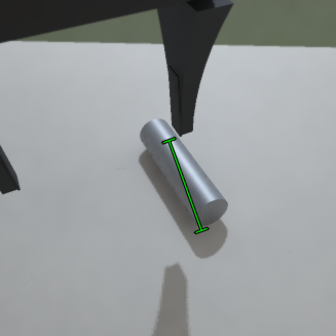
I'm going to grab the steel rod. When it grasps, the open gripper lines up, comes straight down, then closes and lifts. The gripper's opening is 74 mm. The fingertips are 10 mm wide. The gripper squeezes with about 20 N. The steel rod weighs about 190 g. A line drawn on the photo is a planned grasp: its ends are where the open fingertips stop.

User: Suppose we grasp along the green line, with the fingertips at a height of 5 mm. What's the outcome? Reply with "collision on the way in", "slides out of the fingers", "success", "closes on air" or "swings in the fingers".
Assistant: collision on the way in
